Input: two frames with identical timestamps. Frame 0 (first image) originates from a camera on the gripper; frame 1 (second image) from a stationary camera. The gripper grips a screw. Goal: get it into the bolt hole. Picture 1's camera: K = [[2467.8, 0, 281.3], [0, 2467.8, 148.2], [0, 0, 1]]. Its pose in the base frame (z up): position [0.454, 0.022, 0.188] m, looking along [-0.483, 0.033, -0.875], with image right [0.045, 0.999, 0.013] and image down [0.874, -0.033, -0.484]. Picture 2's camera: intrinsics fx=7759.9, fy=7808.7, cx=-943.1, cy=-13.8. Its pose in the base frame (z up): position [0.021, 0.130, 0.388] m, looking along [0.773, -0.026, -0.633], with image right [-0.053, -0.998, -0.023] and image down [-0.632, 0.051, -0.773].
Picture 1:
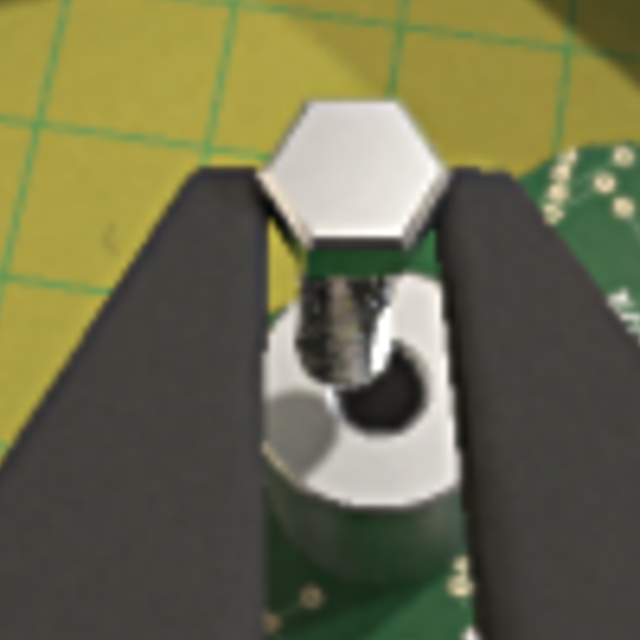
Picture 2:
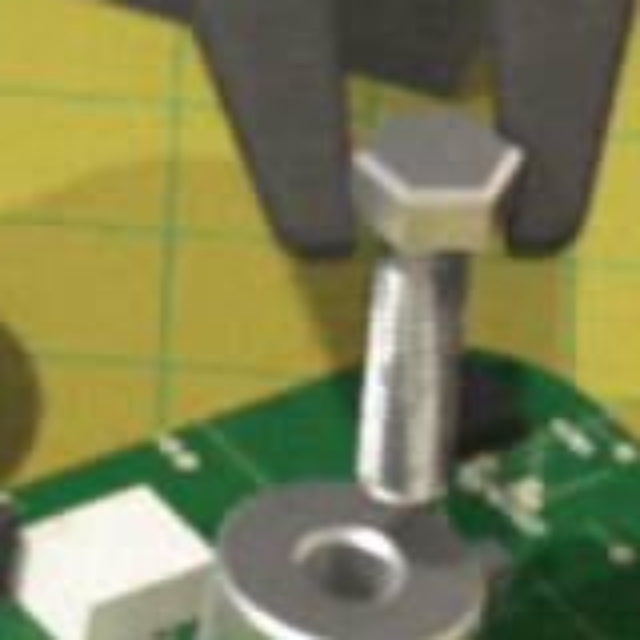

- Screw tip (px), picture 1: (340, 348)
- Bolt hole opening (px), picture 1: (379, 387)
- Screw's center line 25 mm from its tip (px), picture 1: (354, 183)
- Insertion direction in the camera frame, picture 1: [0.07, 0.44, 0.89]
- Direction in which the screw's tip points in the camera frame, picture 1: [-0.01, 0.44, 0.90]
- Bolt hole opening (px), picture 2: (350, 564)
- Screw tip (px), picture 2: (402, 476)
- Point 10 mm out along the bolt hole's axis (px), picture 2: (374, 447)
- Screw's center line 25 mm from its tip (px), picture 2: (435, 173)
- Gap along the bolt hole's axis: 7.6 mm
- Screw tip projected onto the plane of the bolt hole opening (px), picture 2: (384, 564)
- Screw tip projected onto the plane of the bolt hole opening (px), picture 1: (345, 390)

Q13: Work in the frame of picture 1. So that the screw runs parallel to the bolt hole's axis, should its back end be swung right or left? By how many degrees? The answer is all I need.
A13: Left, 4°

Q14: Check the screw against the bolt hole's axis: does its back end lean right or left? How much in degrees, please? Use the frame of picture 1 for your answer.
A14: Right, 4°

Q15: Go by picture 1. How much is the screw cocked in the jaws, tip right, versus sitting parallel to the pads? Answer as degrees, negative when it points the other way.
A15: 0

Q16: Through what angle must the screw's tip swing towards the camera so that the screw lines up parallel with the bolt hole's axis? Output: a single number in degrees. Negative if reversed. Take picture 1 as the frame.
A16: 0

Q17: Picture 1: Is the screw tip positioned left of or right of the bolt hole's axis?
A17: Left
